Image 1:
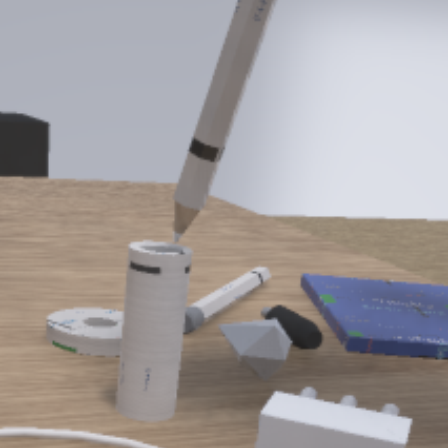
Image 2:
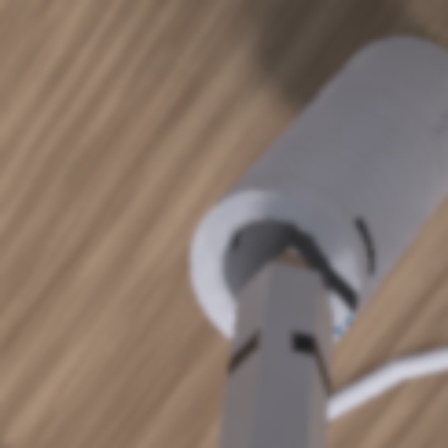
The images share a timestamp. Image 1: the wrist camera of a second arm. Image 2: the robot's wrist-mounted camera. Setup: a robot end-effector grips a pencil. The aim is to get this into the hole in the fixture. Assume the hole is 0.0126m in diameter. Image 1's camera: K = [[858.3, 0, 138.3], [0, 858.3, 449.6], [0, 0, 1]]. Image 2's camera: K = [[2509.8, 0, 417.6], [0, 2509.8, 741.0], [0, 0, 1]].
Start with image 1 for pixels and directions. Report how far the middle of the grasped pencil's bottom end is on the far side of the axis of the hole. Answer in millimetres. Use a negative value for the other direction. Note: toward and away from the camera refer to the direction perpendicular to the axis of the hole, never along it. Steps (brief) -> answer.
Image 1: leading end at (175, 241), hole at (160, 247)
Image 2: leading end at (291, 252), hole at (274, 275)
Let g be the gap along the axis, d the offset away from image 1's camera, and s the offset to the right in image 1
s ≈ 4.3 mm
In image 1 it looks 2.3 mm out along the axis: 0.98 g + 0.19 d = 2.3
In image 2 it looks -0.2 mm across the axis (right is positive): -0.93 d + 0.37 s = -0.2
Solving: g = 2.0 mm, d = 1.9 mm
Answer: 1.9
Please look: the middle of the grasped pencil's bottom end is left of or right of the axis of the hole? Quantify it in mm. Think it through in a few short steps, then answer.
Leading end at (175, 241), hole at (160, 247)
Gap along the axis ≈ 1.9 mm
Pushed straight in, it lands at (174, 248)
Its miss has a component of 14.0 px right
Scale that way ≈ 3.25 px/mm
Offset = 14.0 / 3.25 = 4.3 mm
Answer: Right, 4.3 mm
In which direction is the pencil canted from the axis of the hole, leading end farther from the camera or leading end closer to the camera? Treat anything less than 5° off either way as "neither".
Farther
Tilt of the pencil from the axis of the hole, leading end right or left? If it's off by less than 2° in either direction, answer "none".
Left
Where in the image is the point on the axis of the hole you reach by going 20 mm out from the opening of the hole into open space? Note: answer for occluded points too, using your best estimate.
(166, 180)
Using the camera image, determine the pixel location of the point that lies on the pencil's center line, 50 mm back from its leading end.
(231, 75)
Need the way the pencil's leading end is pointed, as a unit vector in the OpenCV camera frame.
[-0.29, 0.78, 0.55]
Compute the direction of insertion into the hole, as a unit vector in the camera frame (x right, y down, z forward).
[-0.08, 0.91, 0.41]
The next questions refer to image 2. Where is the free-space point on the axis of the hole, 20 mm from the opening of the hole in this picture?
(212, 350)
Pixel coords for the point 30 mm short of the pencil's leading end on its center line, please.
(279, 382)
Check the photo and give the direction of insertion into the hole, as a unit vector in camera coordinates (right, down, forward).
[0.27, -0.53, 0.80]
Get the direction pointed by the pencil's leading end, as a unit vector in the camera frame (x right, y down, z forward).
[0.00, -0.58, 0.81]
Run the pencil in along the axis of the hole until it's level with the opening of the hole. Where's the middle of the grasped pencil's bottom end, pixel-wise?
(297, 245)
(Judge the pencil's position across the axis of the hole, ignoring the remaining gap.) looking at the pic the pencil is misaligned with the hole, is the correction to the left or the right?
to the left
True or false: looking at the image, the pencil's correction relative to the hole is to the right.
False
